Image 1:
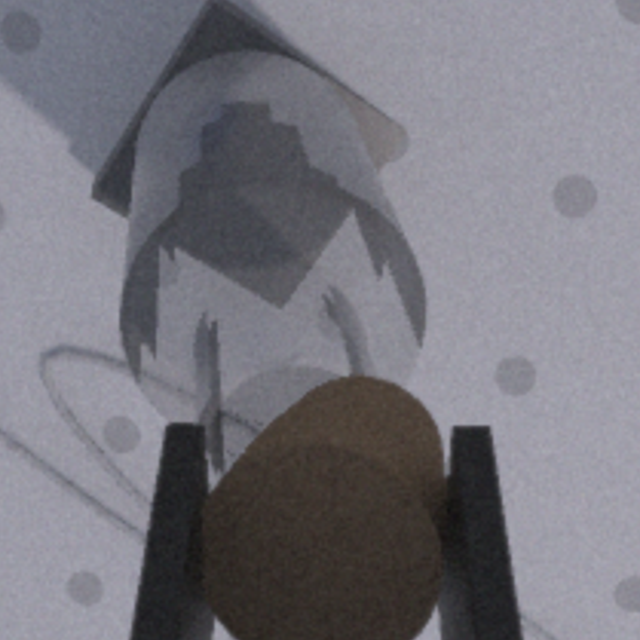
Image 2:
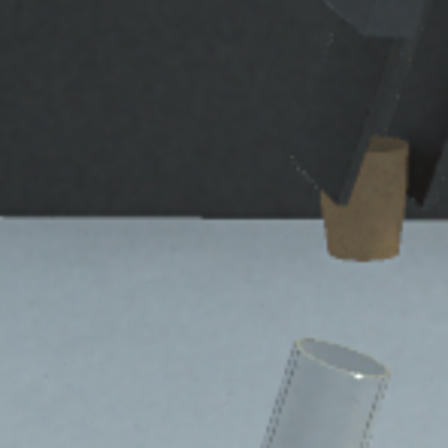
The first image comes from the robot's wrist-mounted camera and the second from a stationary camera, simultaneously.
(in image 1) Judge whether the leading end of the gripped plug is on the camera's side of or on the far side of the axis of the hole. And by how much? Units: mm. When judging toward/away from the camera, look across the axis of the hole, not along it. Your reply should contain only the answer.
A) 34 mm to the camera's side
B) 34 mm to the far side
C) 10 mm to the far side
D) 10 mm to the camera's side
D
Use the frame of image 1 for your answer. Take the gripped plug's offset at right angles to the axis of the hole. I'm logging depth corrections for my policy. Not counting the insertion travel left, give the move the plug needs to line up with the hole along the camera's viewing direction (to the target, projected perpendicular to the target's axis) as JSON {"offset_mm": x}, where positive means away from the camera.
{"offset_mm": 10}
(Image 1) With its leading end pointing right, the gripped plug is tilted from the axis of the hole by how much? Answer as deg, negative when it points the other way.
14
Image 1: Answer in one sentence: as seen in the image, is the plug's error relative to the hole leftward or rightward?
Its error is rightward.
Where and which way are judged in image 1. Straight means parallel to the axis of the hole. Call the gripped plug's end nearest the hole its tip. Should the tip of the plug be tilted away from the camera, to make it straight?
No
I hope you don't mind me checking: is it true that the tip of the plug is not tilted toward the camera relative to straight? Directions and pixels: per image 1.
Yes
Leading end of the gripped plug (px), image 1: (361, 453)
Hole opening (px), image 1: (294, 443)
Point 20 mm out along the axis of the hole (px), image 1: (309, 533)
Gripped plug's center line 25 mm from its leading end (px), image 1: (318, 558)
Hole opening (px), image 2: (342, 357)
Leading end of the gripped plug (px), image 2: (363, 252)
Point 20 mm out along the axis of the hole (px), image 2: (368, 275)
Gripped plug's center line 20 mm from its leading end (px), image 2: (363, 168)
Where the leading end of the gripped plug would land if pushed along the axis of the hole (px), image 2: (335, 342)
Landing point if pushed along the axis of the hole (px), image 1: (338, 360)
